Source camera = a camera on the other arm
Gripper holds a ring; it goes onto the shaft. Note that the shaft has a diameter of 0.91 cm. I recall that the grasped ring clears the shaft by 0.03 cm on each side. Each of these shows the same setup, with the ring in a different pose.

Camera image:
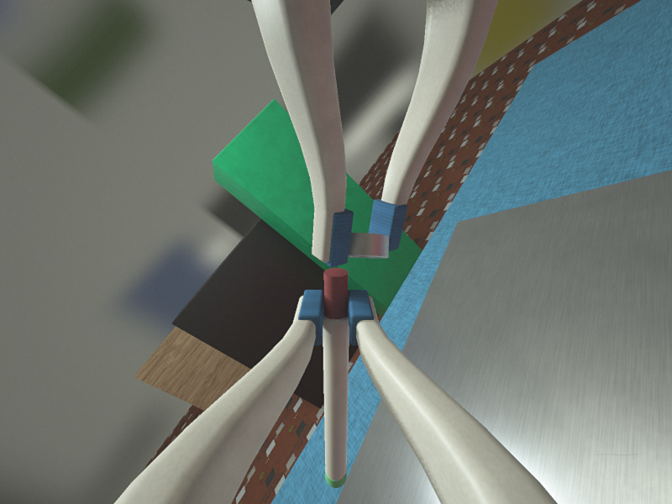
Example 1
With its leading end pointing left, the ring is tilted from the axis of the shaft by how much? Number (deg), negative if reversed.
2
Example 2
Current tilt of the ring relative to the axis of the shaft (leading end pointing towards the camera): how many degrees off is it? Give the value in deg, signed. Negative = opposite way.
20
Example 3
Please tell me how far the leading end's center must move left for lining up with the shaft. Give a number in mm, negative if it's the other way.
9.4
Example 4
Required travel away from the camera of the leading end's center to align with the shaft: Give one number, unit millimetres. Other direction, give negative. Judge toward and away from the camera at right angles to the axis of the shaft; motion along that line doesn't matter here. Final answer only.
-3.2
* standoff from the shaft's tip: 5.2 mm

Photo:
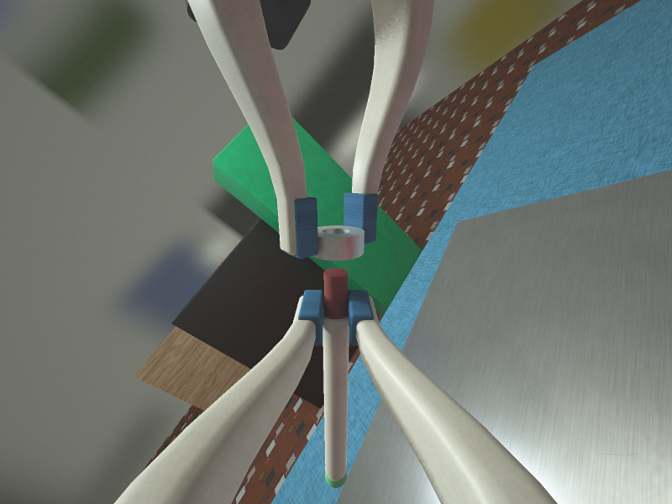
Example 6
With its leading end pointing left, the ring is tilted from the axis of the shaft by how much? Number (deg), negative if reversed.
0
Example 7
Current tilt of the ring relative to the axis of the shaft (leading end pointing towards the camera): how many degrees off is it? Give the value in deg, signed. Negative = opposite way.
0
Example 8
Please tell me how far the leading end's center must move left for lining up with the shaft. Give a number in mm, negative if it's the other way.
0.0
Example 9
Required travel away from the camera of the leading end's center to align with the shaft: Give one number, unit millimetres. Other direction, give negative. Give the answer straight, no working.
0.0
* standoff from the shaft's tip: 7.9 mm

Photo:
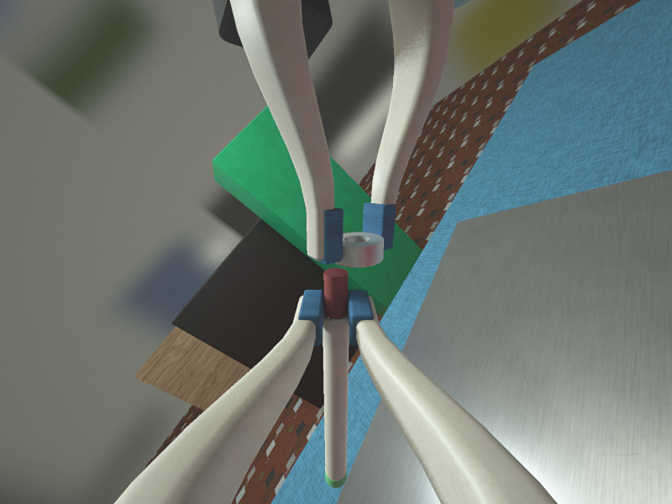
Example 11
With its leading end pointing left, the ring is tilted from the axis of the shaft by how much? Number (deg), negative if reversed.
-2
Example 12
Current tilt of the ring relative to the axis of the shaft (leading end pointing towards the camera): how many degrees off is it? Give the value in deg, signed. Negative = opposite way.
-2
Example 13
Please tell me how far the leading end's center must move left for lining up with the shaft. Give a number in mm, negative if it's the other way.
8.1
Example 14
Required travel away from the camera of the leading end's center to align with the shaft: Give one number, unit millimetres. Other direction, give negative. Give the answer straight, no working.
-6.4
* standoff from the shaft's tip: 3.6 mm

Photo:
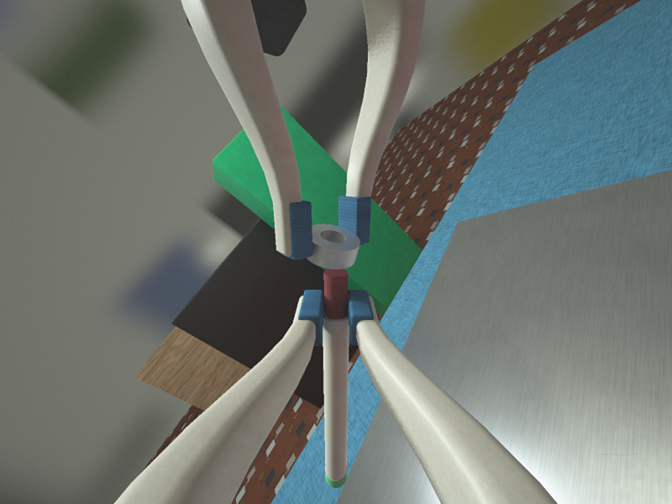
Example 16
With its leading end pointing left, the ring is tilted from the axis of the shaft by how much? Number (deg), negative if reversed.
12
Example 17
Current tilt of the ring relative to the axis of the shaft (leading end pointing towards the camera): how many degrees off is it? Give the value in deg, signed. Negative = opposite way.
-13
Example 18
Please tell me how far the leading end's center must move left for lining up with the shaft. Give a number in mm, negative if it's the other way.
-2.6
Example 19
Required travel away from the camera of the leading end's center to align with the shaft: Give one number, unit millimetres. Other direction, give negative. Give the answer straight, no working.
-3.5
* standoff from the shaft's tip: 5.9 mm

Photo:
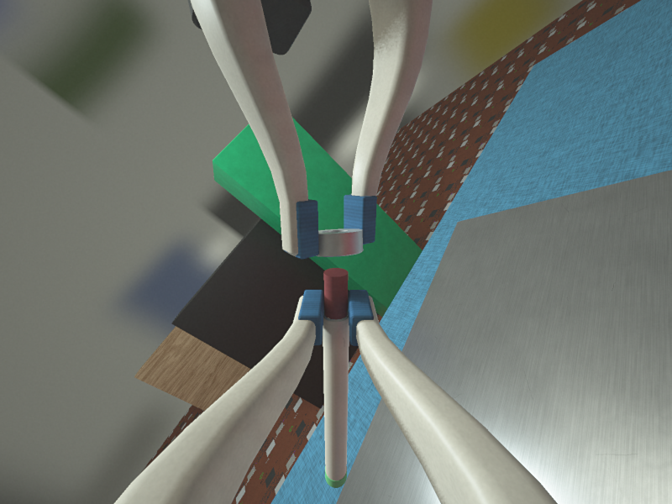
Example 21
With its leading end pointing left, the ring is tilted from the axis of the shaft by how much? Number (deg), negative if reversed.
-3
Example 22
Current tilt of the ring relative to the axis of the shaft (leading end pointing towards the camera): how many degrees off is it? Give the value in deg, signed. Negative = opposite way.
8
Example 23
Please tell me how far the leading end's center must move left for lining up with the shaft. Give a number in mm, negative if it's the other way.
0.1
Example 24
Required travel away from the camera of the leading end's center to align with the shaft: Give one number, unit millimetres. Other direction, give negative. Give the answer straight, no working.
-2.6
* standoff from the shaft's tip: 7.1 mm

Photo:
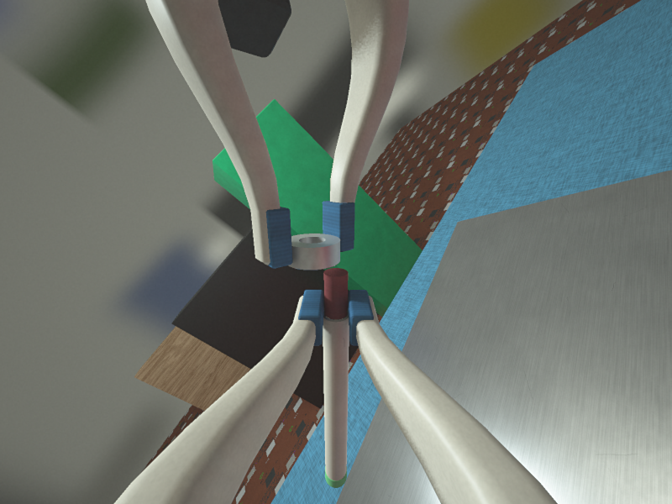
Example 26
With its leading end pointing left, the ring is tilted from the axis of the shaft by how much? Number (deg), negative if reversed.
0
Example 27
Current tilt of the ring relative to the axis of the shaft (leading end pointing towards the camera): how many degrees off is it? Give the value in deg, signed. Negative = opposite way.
0
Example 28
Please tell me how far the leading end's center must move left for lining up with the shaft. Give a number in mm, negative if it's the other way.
-8.5
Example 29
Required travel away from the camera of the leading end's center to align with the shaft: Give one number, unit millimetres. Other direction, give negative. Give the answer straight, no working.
-0.5
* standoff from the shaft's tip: 4.6 mm
